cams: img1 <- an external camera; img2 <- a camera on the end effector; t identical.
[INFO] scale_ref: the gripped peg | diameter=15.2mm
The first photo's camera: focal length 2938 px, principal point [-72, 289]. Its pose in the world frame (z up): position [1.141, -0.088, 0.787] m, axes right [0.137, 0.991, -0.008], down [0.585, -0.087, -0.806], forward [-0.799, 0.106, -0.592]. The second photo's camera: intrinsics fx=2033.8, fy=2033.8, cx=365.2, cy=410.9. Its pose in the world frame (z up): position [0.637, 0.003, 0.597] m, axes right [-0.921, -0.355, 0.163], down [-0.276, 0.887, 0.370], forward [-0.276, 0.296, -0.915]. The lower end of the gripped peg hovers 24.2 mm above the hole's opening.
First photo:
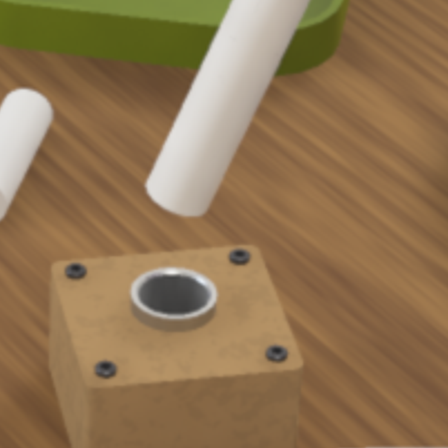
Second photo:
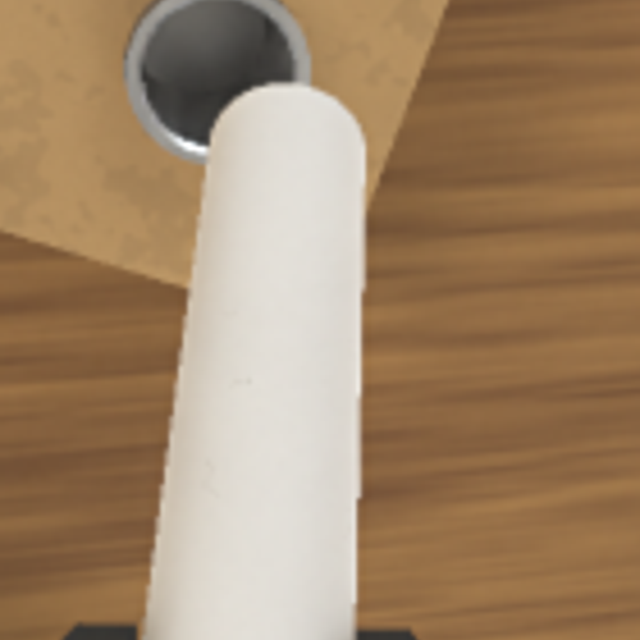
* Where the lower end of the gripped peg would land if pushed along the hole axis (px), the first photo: [172, 280]
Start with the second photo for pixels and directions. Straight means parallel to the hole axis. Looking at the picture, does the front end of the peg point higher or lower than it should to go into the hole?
higher
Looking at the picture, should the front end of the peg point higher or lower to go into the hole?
lower
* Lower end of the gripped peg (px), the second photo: [287, 152]
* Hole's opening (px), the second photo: [219, 74]
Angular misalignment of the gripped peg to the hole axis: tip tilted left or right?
Right
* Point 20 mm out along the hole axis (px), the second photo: [238, 119]
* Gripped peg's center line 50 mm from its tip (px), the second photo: [261, 487]
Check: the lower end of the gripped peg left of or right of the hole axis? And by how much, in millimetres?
Right, 4 mm
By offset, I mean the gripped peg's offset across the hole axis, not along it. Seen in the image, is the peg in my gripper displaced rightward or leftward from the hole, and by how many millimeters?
Rightward, 4 mm
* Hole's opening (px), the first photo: [173, 292]
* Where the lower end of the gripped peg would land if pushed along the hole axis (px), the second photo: [258, 96]
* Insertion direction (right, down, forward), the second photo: [-0.16, -0.37, 0.91]
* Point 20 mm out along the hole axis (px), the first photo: [177, 222]
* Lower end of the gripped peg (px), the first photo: [177, 195]
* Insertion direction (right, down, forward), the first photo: [0.01, 0.81, 0.59]
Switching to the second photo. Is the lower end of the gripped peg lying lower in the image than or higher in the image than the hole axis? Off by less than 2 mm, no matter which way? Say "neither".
Lower
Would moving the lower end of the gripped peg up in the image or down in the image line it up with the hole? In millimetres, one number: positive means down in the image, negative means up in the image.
-2
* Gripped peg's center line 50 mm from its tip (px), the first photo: [261, 19]
